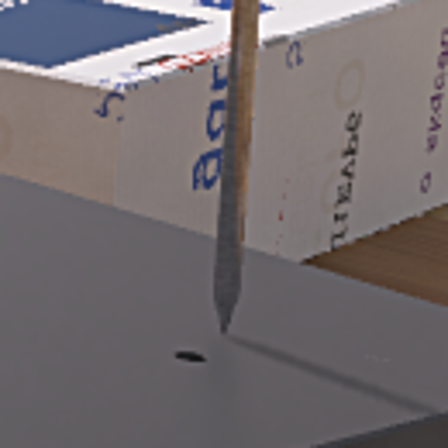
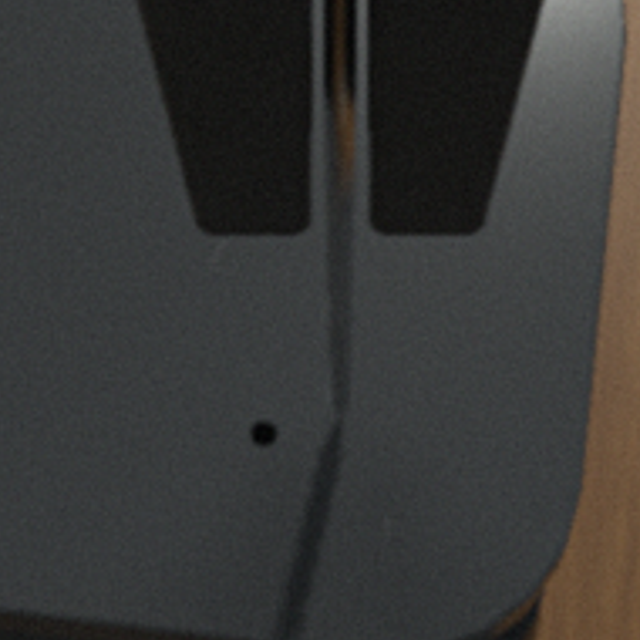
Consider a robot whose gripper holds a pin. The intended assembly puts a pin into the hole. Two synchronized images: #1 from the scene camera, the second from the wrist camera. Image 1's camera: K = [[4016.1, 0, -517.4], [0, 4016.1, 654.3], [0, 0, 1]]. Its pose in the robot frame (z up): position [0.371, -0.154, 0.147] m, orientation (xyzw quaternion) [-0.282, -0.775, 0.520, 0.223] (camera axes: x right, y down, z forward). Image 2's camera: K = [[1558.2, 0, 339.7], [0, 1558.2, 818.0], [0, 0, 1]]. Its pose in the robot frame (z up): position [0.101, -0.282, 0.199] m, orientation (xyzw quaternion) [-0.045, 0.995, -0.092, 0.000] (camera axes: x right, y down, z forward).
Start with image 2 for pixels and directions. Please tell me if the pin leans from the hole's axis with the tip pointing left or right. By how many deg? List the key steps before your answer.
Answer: Tip at (340, 415)
50 mm back along its center line: (340, 57)
If it were straight, that would be at (346, 93)
The difference has a component of 4.3 px left
At about 14.67 px/mm, that's 4.3 / 14.67 = 0.3 mm
Its top leans asin(0.3 / 50) = 0° that way
Final answer: 0°

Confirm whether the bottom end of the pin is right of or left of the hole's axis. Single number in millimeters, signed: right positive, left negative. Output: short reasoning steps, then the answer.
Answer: Tip at (340, 415), hole at (263, 433)
Gap along the axis ≈ 0.2 mm
Pushed straight in, it lands at (340, 416)
Its miss has a component of 77.2 px right
Scale that way ≈ 10.05 px/mm
Offset = 77.2 / 10.05 = 7.7 mm
Final answer: 7.7

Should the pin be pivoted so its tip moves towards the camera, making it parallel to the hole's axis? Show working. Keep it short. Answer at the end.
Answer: If it were straight, the pin would be seen about 25° from end-on
It's seen about 28° from end-on
Its top leans 28 - 25 = 3° away from the camera, so its tip points towards the camera
Final answer: No

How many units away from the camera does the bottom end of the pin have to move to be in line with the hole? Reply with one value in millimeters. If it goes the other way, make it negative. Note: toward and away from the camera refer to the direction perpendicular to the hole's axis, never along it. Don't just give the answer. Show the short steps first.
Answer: Image 2: tip at (340, 415), hole at (263, 433)
Image 1: tip at (223, 333), hole at (191, 356)
Let g be the gap along the axis, d the offset away from image 2's camera, and s the offset to the right in image 2
s ≈ 7.7 mm
In image 2 it looks 1.1 mm out along the axis: 0.42 g + 0.91 d - 0.05 s = 1.1
In image 1 it looks 2.2 mm out along the axis: 0.96 g + 0.14 d + 0.24 s = 2.2
Solving: g = 0.1 mm, d = 1.6 mm
Final answer: -1.6
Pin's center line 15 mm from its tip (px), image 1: (235, 156)
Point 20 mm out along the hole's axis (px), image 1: (220, 117)
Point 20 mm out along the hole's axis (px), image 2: (254, 335)
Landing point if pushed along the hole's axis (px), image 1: (223, 334)
